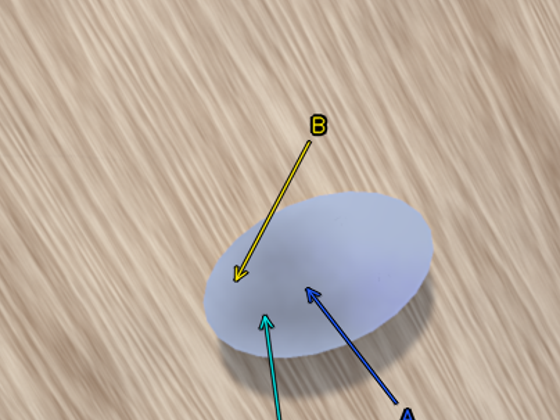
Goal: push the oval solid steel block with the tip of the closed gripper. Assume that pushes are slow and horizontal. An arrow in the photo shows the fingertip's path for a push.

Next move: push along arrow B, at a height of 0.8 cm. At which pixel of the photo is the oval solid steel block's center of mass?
(315, 275)

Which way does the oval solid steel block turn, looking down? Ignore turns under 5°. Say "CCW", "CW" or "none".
CCW
